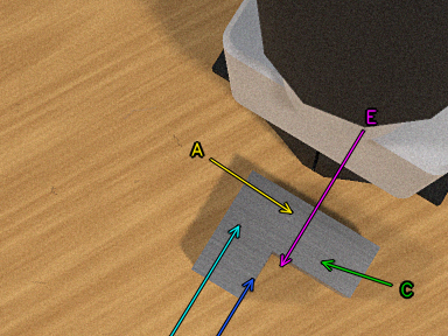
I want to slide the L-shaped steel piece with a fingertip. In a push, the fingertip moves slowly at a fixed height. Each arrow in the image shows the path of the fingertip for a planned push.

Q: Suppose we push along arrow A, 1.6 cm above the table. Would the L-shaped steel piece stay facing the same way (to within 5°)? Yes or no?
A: No
